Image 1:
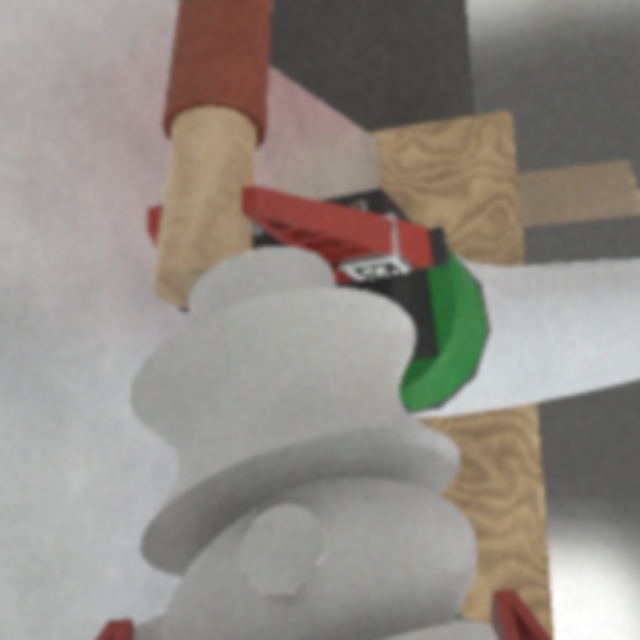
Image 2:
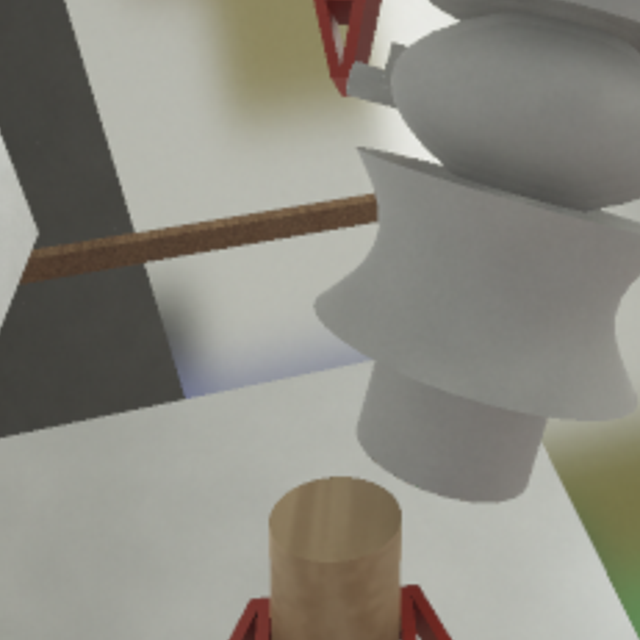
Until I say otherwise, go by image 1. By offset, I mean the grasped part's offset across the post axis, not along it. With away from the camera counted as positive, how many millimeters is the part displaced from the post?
-12.8 mm
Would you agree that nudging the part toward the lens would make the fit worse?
Yes
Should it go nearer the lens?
No
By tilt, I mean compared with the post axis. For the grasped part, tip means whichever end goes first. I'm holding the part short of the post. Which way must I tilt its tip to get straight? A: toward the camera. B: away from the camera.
A
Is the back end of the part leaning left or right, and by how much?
Right, 11°
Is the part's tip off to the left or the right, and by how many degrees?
The left, 11°
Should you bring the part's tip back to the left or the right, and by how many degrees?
The right, 11°
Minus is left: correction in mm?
-12.3 mm
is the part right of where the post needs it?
yes
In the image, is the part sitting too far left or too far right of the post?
Right
